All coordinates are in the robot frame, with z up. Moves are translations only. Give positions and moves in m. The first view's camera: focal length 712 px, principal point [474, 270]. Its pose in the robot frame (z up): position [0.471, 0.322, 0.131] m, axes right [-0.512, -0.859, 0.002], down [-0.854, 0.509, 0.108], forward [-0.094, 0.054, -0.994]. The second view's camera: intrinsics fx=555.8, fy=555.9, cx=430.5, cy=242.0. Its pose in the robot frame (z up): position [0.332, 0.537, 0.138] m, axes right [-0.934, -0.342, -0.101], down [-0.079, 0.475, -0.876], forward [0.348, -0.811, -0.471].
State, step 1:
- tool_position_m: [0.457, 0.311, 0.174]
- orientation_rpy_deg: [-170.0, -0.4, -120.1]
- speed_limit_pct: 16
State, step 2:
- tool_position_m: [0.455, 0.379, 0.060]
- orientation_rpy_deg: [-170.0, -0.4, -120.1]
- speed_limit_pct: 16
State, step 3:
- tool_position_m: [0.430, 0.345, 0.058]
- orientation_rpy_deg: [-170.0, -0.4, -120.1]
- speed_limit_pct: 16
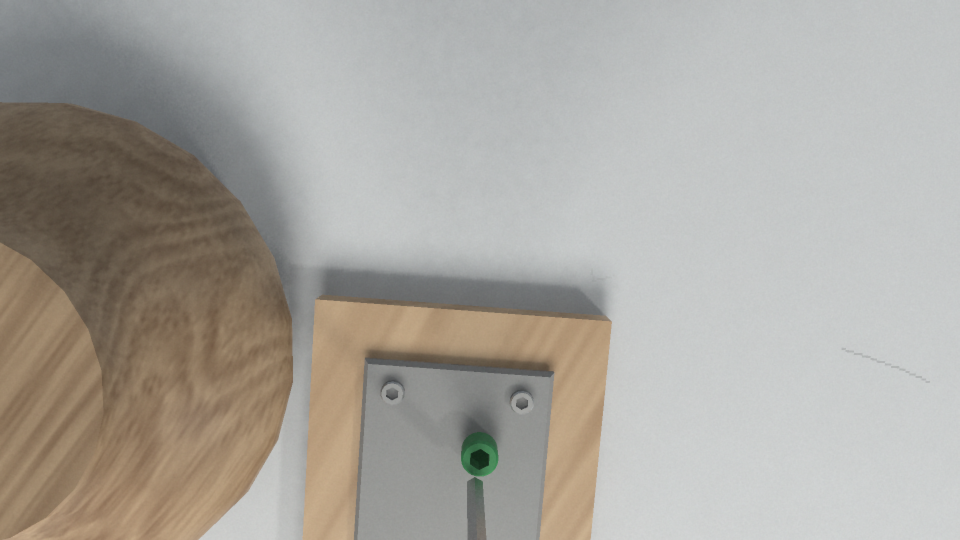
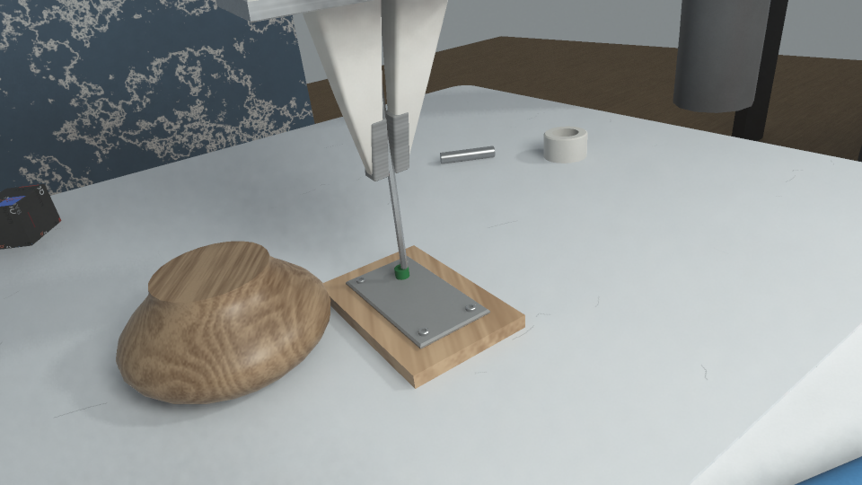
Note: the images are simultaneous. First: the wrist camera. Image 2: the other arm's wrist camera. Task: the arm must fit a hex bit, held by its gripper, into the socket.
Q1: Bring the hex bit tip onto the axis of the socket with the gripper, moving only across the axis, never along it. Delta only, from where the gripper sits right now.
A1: [0.003, -0.003, 0.000]

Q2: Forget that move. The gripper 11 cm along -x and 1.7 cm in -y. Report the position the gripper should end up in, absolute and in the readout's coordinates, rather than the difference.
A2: [0.320, 0.328, 0.058]
